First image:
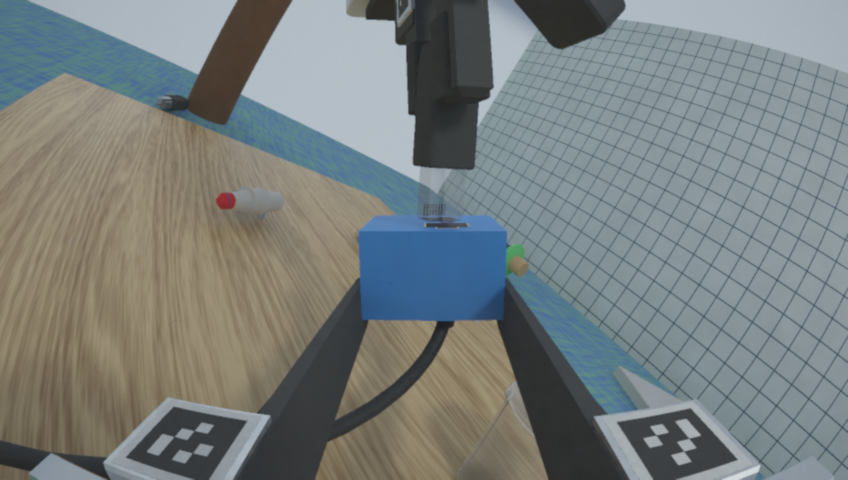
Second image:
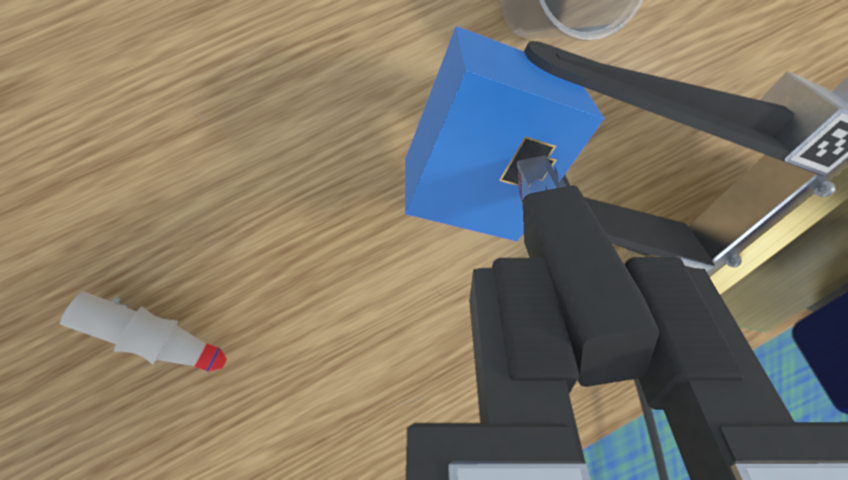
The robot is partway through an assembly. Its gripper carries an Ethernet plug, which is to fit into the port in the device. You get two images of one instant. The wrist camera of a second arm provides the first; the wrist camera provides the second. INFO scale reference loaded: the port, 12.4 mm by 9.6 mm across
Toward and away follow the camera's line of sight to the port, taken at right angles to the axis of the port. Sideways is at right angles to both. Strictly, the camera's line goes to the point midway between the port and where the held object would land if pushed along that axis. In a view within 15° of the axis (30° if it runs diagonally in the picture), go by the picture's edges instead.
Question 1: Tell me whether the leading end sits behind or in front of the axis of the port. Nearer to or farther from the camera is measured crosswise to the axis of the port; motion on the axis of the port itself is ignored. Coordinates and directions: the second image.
Behind
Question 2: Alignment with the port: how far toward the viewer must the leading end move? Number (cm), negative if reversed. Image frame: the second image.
+0.30
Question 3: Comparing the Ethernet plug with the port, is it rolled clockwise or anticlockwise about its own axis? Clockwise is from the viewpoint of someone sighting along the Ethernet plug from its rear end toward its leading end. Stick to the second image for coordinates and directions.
Anticlockwise
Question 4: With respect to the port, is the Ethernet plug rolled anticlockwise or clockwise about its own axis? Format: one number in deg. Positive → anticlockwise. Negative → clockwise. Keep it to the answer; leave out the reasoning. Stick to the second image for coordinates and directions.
+30
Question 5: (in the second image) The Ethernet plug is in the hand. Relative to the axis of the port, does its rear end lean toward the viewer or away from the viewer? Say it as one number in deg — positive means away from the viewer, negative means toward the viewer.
-2
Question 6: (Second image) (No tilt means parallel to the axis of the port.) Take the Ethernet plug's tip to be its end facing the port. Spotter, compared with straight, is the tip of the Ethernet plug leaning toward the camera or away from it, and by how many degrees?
Away from the camera, 2°
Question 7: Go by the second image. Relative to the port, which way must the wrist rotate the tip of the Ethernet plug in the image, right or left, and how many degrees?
Right, 4 degrees
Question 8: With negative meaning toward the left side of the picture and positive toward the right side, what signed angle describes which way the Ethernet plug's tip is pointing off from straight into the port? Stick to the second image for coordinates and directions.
-4°
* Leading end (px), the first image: x=439, y=219
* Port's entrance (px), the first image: x=446, y=225
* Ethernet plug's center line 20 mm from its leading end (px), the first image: x=444, y=150
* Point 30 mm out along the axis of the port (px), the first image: x=447, y=123
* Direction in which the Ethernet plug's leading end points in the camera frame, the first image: [-0.06, 0.98, 0.20]
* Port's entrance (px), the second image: x=526, y=163
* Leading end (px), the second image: x=531, y=177
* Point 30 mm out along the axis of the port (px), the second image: x=557, y=253
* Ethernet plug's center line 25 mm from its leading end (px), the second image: x=564, y=247
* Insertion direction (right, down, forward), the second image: [-0.03, -0.70, 0.71]
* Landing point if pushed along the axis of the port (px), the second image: x=529, y=172
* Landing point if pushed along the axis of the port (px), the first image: x=439, y=226
